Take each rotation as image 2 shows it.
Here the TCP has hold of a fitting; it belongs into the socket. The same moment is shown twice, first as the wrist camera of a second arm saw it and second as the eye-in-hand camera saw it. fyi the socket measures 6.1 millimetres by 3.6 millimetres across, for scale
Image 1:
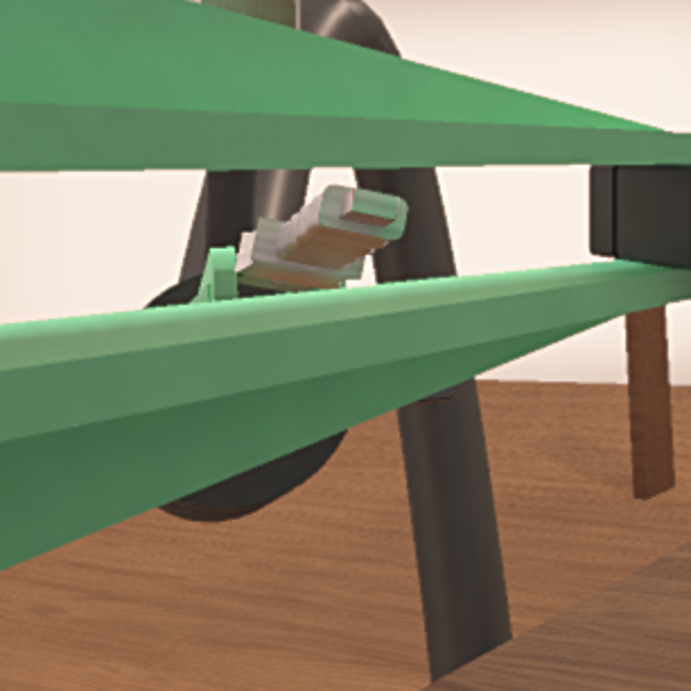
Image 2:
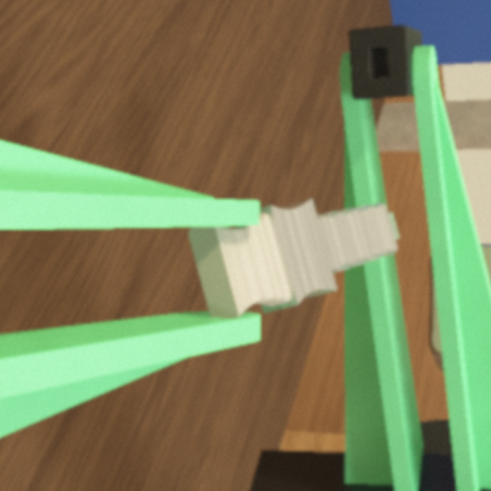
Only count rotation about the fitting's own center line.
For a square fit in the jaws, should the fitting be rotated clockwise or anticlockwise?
clockwise
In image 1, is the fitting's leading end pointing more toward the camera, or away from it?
toward
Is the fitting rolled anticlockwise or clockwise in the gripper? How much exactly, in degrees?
anticlockwise, 14°
